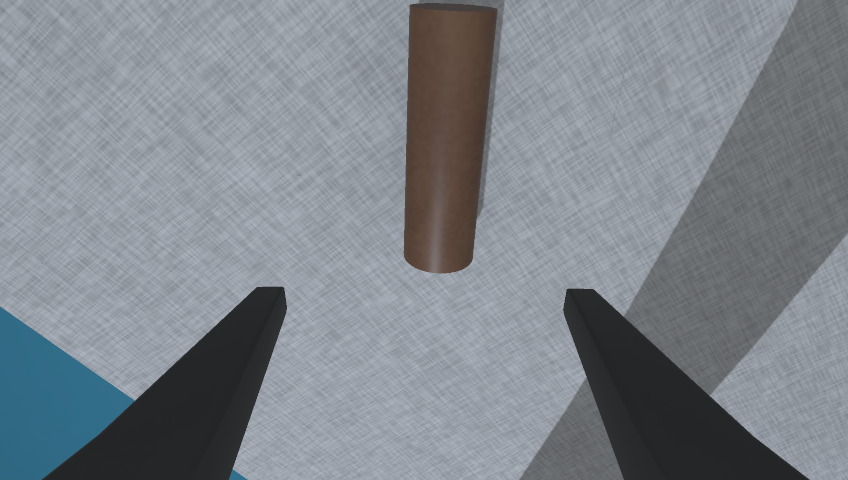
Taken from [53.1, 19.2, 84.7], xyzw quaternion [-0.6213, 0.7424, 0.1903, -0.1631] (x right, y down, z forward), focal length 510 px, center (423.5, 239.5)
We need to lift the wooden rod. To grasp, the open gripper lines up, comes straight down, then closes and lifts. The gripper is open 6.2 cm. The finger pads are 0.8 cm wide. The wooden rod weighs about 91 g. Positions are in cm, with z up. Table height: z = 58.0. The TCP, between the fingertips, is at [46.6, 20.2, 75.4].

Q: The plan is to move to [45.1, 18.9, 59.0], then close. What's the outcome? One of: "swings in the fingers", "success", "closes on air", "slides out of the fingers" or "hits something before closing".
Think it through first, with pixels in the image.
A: Open fingertips: [394, 131] and [514, 132]
Their height above the table: 1.0 cm
Way in: clear.
The fingers overlap it by 2.9 cm from their tips.
Width at the pads: 3.8 cm
Once gripped, the pads press on it head-on.
Weight: about 91 g
Center of mass: [444, 145], 0.4 cm horizontally from the middle of where it's gripped
The pads can hold that.
Answer: success

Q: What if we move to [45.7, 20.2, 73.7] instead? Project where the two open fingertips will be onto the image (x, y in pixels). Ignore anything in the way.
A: [311, 285] and [549, 286]
